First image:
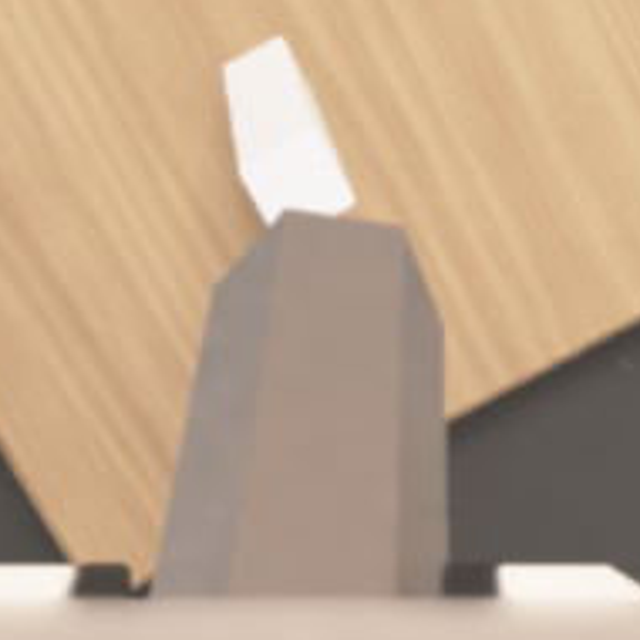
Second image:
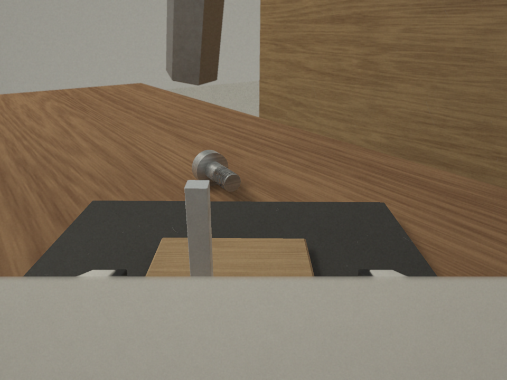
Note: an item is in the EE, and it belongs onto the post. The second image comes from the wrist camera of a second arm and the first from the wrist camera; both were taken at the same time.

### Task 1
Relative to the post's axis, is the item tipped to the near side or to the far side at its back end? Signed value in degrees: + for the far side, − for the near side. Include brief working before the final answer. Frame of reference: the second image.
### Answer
If it were straight, the item would be seen about 83° from end-on
It's seen about 70° from end-on
Its back end leans 83 - 70 = 13° to the near side, so its leading end points to the far side
=> -13
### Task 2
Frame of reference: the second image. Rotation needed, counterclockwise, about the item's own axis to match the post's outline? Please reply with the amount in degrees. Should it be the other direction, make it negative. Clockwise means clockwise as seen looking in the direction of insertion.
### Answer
+7
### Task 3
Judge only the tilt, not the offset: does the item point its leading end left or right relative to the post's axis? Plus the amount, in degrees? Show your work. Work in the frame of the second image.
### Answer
Leading end at [191, 76]
10 mm back along its center line: [193, 35]
If it were straight, that would be at [189, 33]
The difference has a component of 4.3 px right
At about 4.2 px/mm, that's 4.3 / 4.2 = 1.0 mm
Its back end leans asin(1.0 / 10) = 6° that way, so its leading end points left
=> Left, 6°
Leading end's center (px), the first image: [328, 303]
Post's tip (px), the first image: [297, 185]
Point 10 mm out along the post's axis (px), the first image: [306, 219]
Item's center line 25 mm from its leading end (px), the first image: [303, 572]
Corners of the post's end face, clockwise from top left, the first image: [236, 168], [315, 126], [357, 202], [279, 244]
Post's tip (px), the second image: [197, 184]
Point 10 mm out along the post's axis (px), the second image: [195, 150]
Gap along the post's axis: 29.5 mm
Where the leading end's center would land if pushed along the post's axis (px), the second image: [197, 184]
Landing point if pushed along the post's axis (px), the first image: [295, 186]
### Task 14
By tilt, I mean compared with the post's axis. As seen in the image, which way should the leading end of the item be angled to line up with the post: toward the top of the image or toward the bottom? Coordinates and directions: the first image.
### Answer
bottom
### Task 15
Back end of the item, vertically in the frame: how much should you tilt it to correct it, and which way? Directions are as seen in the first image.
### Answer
13°, up
